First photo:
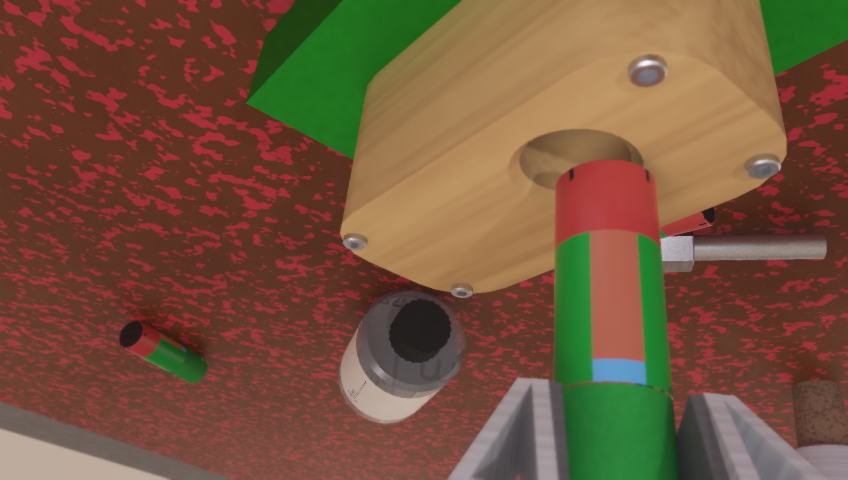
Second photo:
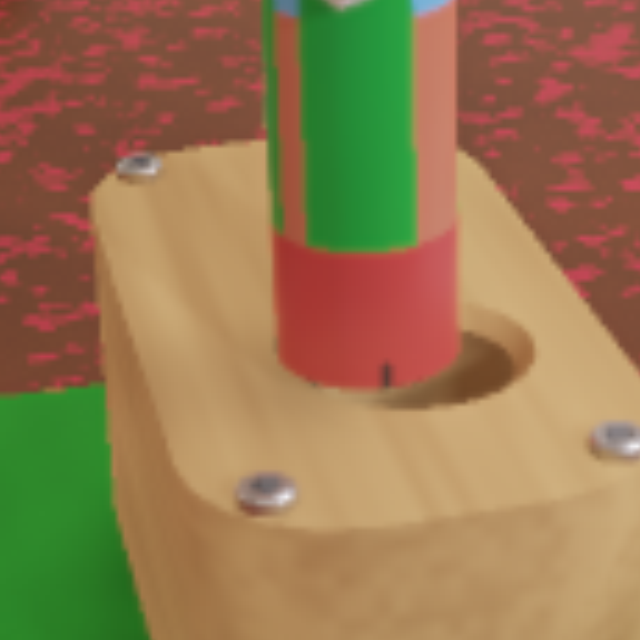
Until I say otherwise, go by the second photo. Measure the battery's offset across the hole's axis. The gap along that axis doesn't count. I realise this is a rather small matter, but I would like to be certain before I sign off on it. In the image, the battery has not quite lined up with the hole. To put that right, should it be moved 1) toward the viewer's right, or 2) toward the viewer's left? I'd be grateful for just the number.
1
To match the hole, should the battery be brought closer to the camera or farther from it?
Farther
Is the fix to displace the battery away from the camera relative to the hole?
Yes
